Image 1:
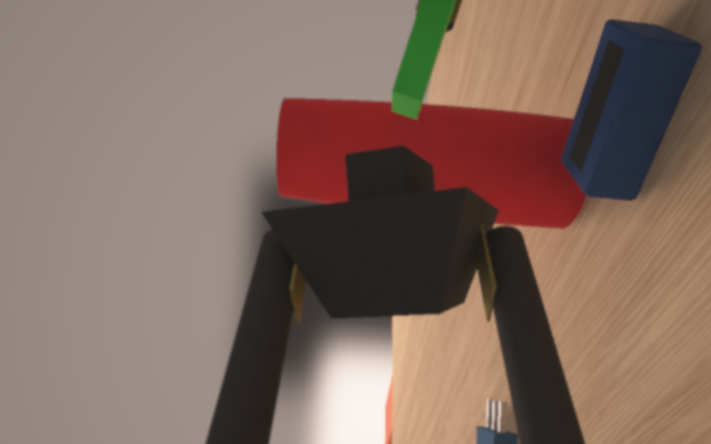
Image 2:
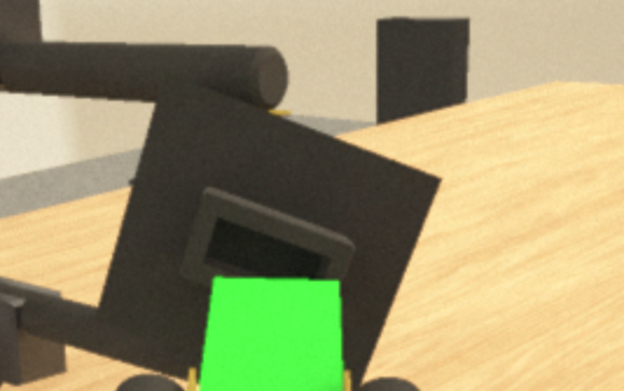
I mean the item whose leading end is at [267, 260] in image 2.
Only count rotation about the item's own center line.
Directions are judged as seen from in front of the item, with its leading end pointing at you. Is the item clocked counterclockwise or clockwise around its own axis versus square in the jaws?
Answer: Clockwise

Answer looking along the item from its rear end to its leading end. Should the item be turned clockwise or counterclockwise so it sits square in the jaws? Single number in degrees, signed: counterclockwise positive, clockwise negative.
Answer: -18

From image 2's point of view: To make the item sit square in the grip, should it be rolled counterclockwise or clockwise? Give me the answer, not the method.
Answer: Counterclockwise
